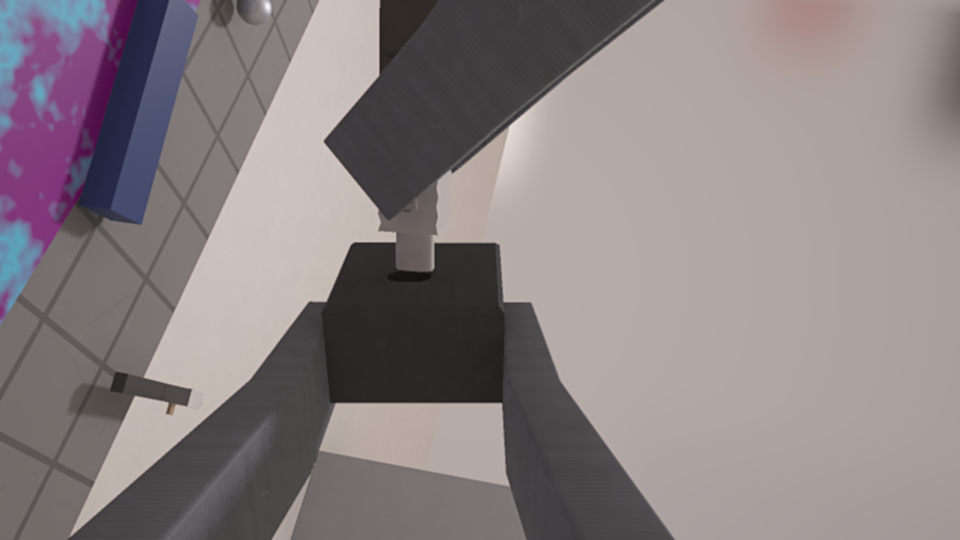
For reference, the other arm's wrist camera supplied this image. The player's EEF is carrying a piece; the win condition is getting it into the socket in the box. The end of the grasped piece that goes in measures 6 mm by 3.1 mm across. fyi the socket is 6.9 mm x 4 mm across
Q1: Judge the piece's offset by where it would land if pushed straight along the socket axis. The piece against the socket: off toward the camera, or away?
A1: away
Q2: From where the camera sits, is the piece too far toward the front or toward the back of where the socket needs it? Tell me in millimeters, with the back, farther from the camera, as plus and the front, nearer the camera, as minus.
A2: +2 mm
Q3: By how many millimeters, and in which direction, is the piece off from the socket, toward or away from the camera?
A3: 2 mm away from the camera
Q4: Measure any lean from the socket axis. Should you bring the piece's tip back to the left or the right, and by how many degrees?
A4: The right, 2°
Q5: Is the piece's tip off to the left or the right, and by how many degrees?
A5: The left, 2°
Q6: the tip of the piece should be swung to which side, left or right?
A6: right
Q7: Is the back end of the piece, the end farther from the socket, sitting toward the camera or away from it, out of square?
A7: Away from it
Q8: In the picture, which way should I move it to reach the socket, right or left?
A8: left
